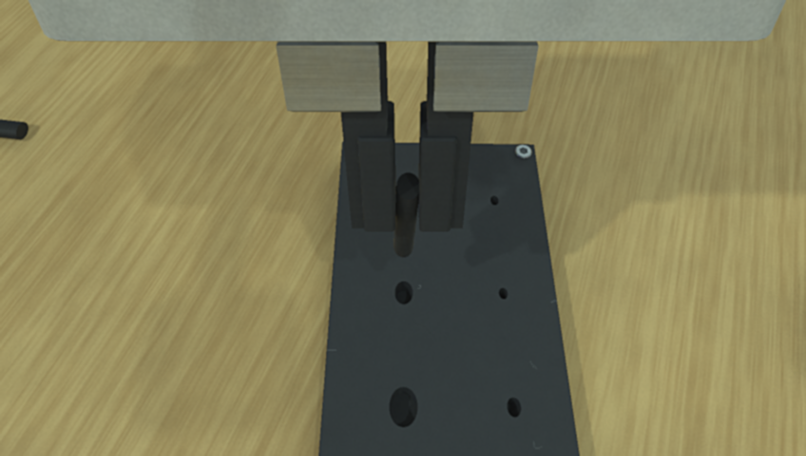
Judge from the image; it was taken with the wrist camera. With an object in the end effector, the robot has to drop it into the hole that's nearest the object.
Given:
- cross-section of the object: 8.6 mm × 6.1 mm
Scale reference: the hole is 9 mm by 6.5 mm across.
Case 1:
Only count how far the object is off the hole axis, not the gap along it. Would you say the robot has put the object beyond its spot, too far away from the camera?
Yes
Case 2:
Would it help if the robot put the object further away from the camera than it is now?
No
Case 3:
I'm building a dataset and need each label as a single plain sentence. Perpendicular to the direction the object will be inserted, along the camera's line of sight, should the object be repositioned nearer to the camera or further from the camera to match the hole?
It should be repositioned nearer to the camera.
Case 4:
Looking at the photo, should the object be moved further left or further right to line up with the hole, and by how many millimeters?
Further right, 0.6 mm
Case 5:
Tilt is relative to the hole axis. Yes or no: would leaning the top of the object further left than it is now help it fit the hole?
yes
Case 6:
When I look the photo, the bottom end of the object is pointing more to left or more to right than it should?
left
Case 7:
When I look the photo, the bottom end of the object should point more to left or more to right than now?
right
